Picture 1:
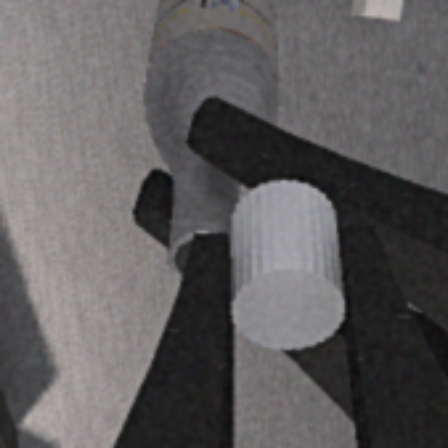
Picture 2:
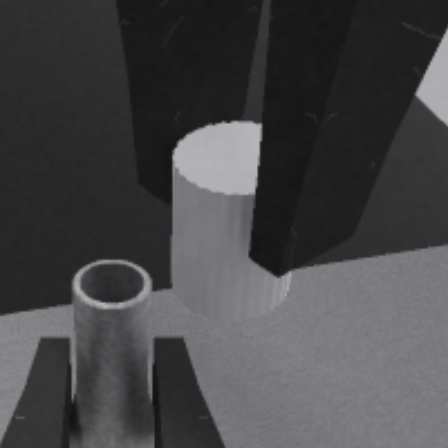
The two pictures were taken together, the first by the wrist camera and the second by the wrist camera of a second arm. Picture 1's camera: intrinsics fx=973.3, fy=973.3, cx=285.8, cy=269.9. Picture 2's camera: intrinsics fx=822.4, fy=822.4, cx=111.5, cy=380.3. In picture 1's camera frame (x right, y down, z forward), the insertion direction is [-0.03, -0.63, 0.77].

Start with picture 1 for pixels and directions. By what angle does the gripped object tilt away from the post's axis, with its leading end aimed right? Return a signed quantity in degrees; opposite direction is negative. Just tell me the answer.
0
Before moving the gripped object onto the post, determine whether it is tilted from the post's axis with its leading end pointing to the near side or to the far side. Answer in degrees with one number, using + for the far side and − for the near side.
-3
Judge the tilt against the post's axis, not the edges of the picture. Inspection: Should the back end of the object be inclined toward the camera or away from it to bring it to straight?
The back end should be inclined 3° toward the camera.
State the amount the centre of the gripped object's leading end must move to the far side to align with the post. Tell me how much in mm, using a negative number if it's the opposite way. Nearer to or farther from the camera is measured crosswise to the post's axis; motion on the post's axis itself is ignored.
+9.8
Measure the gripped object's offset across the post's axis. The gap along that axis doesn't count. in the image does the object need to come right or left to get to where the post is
left
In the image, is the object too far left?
No
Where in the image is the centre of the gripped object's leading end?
[283, 221]
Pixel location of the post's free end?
[202, 260]
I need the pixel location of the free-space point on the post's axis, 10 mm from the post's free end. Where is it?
[200, 305]
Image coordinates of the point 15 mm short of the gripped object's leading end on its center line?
[287, 296]
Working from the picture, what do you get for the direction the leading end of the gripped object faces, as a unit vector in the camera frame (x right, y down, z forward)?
[-0.03, -0.68, 0.74]
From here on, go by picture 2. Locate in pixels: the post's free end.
[111, 282]
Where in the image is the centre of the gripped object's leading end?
[229, 281]
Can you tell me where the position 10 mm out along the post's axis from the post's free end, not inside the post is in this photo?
[111, 217]
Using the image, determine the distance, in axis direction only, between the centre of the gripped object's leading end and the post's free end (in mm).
3.4 mm
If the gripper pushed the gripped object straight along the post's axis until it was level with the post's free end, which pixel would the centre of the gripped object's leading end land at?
[227, 302]
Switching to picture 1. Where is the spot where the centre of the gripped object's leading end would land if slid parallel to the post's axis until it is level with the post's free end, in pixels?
[283, 207]
